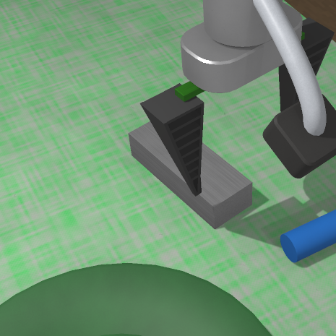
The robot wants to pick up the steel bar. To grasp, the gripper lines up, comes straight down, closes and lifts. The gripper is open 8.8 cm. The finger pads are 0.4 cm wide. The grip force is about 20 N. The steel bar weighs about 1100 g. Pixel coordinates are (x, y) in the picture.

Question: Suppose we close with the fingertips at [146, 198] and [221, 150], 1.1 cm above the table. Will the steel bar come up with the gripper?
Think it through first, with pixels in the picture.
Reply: Way in: clear.
The fingers overlap it by 1.8 cm from their tips.
Width at the pads: 4.2 cm
Once gripped, the pads press on it head-on.
Weight: about 1100 g
Center of mass: [188, 168], 0.0 cm horizontally from the middle of where it's gripped
The pads can hold that.
Answer: Yes
